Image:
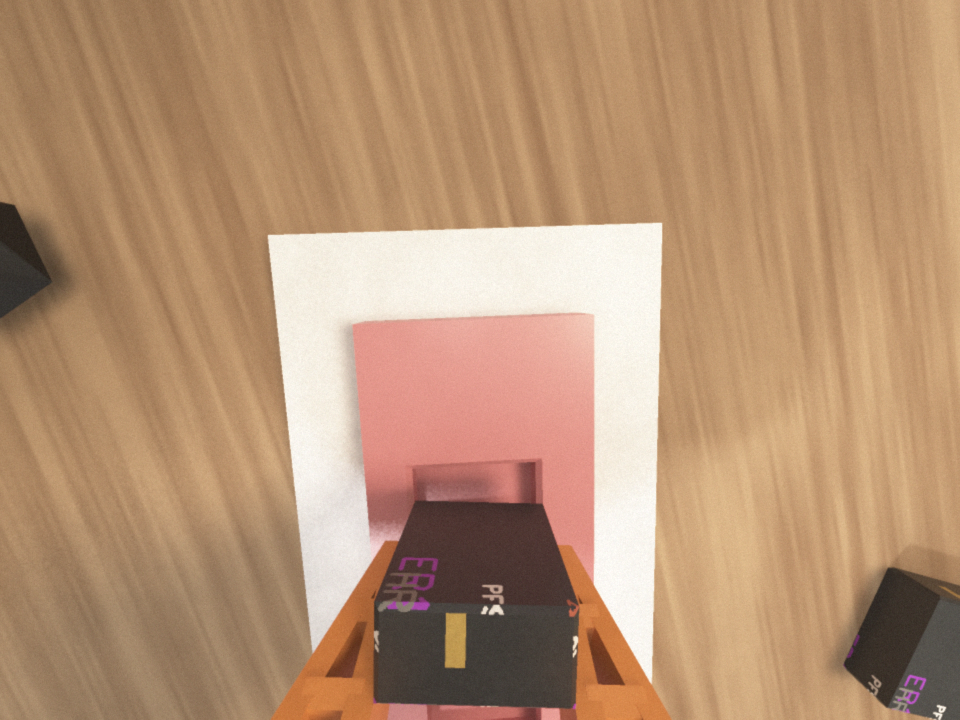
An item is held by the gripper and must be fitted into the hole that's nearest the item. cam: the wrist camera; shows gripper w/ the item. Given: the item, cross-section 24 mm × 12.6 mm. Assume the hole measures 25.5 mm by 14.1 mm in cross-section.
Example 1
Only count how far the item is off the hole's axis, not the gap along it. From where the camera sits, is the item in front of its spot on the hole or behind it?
behind

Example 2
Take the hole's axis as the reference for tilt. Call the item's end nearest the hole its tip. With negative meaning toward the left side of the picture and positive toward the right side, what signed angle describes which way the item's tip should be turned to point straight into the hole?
-3°

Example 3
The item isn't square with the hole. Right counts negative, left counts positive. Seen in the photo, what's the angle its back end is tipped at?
3°

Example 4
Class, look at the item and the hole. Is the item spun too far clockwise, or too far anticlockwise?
clockwise

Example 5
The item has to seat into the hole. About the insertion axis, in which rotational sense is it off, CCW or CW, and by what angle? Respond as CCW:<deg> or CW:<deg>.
CW:4

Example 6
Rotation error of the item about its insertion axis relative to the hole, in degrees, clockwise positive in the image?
+4

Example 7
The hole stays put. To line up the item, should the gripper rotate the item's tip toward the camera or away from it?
Rotate the tip 5° toward the camera.

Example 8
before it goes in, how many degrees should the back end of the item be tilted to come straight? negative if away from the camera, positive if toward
-5°
